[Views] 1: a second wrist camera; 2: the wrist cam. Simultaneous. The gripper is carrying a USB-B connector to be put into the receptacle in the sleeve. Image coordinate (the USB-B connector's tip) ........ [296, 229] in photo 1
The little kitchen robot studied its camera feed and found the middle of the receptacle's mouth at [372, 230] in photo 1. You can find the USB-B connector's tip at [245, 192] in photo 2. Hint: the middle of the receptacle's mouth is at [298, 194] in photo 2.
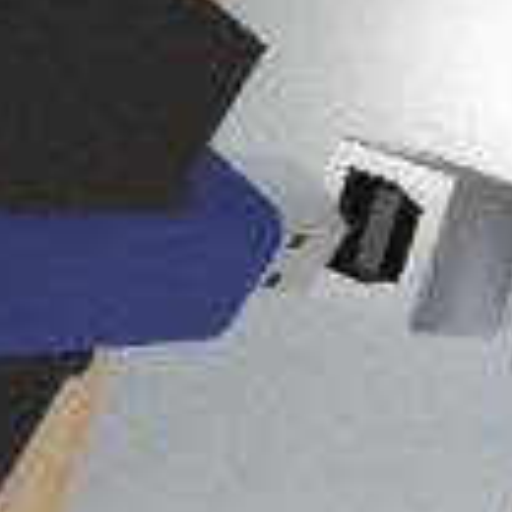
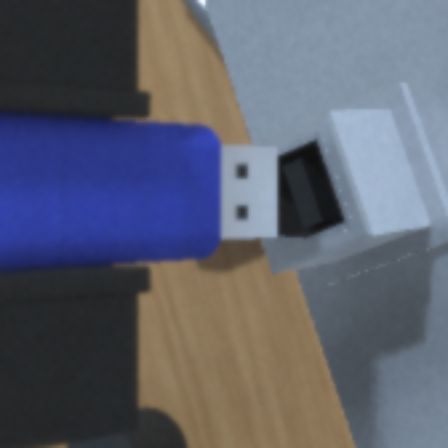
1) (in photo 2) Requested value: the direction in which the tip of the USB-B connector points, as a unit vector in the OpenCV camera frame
[0.62, 0.00, 0.78]
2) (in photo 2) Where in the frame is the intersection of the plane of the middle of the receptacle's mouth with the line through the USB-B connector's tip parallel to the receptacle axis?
[297, 186]
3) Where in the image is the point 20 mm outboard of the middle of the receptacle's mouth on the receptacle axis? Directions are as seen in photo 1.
[212, 207]
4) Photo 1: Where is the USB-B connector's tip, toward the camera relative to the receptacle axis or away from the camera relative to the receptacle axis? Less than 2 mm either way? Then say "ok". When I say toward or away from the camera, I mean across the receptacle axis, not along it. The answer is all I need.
ok
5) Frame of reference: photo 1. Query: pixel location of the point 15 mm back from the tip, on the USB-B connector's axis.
[168, 230]
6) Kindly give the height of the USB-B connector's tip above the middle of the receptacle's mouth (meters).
0.0094
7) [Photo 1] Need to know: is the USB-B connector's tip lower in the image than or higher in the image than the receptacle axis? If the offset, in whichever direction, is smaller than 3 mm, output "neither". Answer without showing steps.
neither
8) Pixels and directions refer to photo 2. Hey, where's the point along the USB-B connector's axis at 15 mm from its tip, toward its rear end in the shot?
[140, 192]
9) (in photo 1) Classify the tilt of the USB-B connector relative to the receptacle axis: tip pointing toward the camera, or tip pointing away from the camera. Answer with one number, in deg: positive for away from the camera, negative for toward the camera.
1
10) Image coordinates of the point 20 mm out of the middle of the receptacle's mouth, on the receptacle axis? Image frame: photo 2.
[181, 208]
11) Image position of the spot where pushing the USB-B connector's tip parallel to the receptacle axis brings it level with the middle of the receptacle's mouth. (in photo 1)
[367, 238]
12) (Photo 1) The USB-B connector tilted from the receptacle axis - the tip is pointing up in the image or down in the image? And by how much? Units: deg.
5° up
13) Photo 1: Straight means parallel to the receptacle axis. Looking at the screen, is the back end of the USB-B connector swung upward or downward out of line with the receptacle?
downward
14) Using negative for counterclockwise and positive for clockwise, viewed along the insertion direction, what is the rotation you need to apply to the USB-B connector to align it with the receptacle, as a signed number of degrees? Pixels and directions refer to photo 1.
-20°
